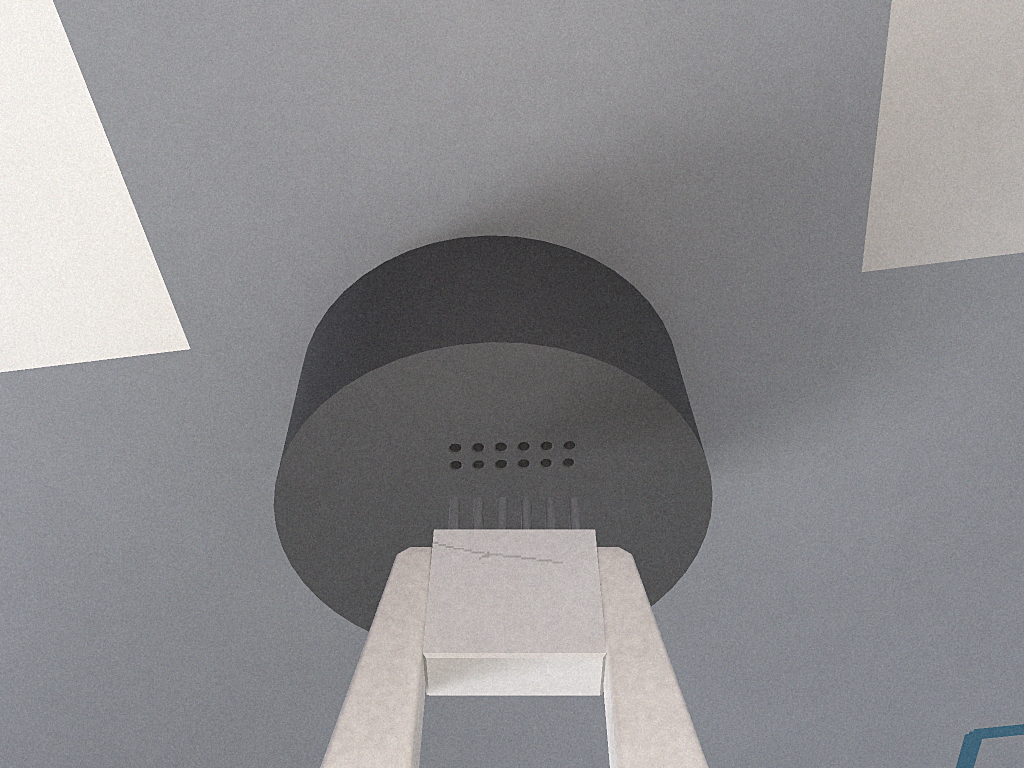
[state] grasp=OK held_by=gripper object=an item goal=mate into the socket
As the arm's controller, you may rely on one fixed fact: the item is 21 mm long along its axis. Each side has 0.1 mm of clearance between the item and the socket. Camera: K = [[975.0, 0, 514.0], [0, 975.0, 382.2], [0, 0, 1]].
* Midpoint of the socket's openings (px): (512, 456)
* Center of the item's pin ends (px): (514, 508)
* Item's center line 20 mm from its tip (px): (514, 663)
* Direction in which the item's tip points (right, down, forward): [0.00, -0.60, 0.80]
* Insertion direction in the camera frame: [-0.04, -0.60, 0.80]
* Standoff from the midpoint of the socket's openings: 6.6 mm
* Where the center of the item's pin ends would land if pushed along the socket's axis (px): (512, 467)
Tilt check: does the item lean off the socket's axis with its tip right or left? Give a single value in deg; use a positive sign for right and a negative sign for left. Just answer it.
2
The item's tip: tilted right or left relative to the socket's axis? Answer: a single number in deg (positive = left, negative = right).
-2
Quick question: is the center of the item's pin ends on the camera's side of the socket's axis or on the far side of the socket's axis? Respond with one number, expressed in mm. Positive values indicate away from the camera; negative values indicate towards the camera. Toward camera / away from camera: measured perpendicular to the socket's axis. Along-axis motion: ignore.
1.7
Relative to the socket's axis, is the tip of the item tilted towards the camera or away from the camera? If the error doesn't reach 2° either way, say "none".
none
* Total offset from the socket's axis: 1.7 mm
